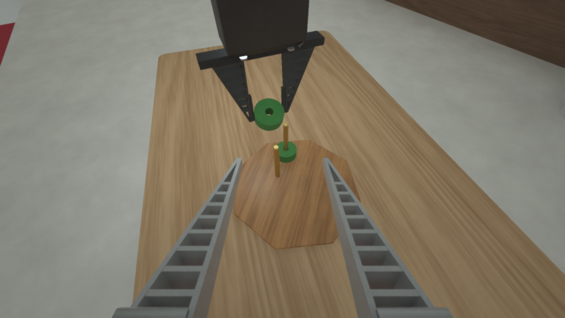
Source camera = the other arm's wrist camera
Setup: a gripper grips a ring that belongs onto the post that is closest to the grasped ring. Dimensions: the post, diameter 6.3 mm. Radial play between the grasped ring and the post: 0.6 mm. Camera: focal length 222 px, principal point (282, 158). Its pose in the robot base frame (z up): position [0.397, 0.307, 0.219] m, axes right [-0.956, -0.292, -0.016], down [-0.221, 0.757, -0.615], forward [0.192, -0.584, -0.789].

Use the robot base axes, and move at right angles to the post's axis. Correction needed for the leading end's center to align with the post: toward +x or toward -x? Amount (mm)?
-x, 9 mm

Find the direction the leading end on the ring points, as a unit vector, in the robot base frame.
[0.22, -0.29, -0.93]

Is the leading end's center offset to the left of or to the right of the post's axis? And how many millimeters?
Left, 5 mm

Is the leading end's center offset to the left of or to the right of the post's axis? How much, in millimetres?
Left, 5 mm

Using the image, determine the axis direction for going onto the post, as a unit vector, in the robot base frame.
[0.00, 0.00, -1.00]

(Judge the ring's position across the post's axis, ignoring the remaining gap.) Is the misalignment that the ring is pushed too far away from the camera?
Yes

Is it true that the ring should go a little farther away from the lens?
No

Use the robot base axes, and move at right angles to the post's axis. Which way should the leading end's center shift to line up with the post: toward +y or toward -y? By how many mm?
+y, 7 mm

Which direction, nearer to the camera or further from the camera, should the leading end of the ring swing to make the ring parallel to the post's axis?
Nearer

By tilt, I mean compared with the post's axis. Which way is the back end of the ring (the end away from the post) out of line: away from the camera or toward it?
Toward it

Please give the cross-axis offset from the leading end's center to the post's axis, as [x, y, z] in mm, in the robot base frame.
[-8.5, 7.0, 0.0]

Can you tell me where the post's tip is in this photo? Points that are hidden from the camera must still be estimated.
(276, 146)

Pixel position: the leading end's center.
(268, 117)

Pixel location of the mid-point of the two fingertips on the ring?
(268, 115)

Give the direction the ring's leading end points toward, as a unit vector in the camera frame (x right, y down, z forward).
[-0.11, 0.30, 0.95]

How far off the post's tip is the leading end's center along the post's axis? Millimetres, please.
32 mm

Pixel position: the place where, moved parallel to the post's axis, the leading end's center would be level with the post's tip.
(270, 140)

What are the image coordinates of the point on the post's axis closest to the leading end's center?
(274, 124)
